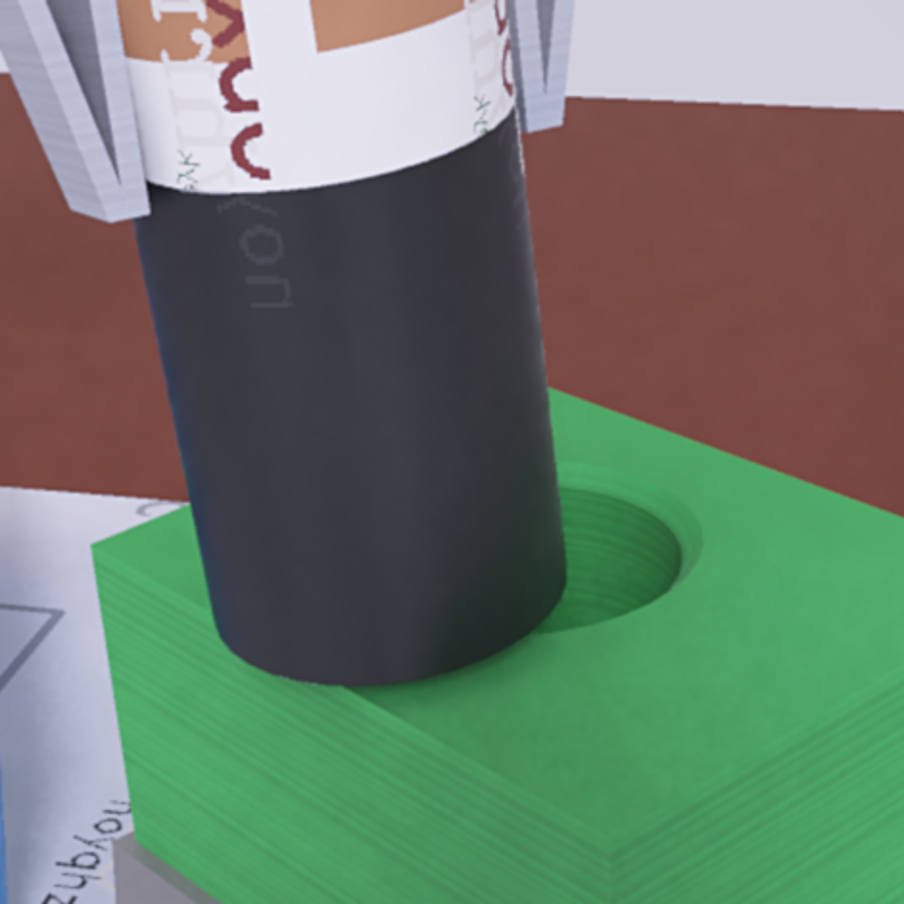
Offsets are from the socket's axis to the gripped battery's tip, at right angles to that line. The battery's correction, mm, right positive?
11.7 mm
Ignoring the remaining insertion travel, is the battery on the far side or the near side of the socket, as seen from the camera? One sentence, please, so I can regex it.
It is on the near side.
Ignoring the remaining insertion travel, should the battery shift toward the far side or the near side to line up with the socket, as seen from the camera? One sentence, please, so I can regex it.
It should shift toward the far side.
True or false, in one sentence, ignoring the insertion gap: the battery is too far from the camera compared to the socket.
False, it is not too far from the camera.
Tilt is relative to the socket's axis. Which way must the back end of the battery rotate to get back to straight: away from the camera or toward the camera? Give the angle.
Away from the camera, 2°
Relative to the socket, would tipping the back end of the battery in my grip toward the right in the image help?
Yes
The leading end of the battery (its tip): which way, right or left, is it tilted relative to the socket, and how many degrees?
Right, 4°
